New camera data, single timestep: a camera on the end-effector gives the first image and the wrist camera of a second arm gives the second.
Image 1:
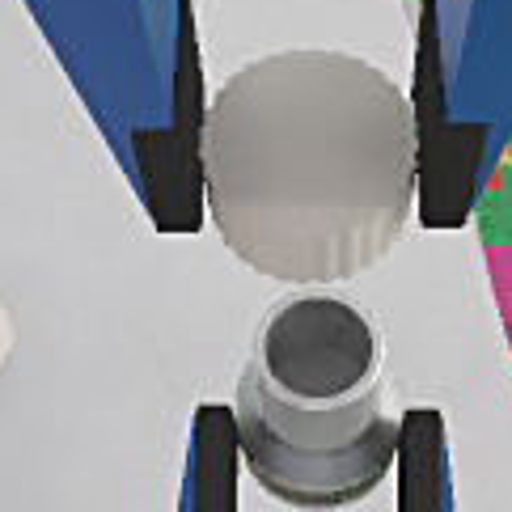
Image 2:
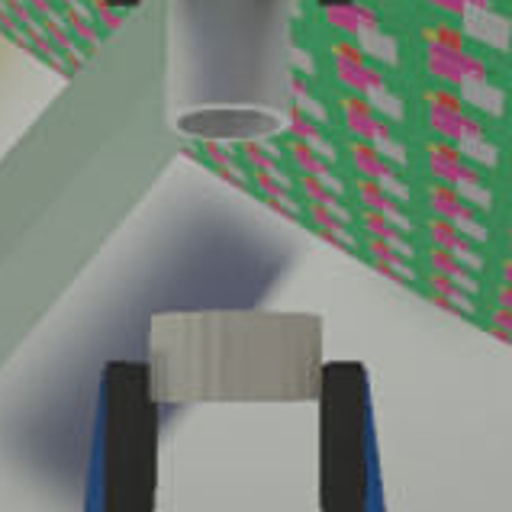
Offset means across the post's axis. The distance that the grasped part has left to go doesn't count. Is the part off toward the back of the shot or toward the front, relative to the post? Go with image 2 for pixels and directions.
Toward the back
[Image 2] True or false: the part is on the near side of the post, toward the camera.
False
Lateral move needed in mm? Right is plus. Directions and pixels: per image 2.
-1.0 mm
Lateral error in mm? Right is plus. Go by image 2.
1.0 mm
